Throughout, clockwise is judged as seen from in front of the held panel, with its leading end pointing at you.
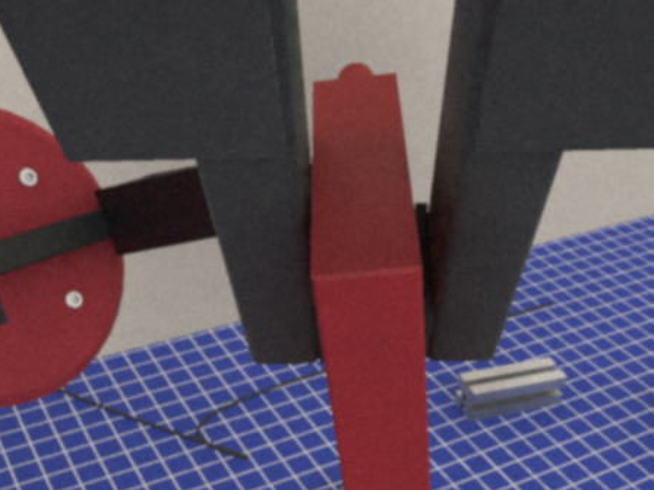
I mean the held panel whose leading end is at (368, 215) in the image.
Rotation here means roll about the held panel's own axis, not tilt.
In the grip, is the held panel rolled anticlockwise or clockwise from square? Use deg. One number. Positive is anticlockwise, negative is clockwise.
-4.4
